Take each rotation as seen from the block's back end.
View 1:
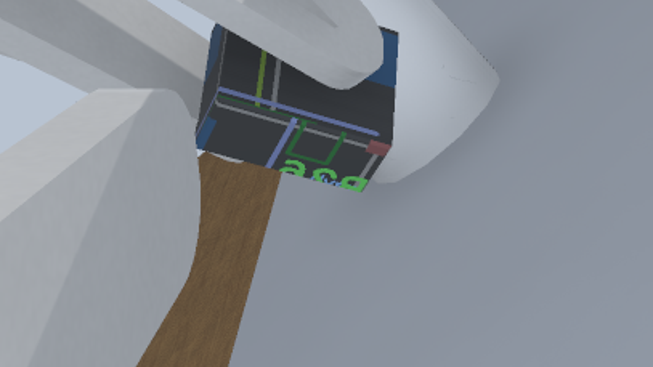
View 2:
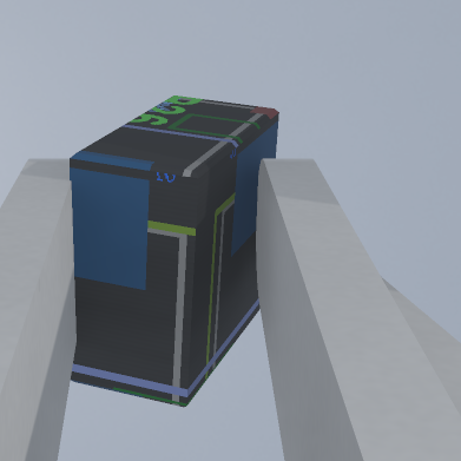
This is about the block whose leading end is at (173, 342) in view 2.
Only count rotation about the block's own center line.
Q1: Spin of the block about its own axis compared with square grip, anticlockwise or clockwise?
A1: clockwise
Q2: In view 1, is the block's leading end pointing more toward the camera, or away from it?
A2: toward
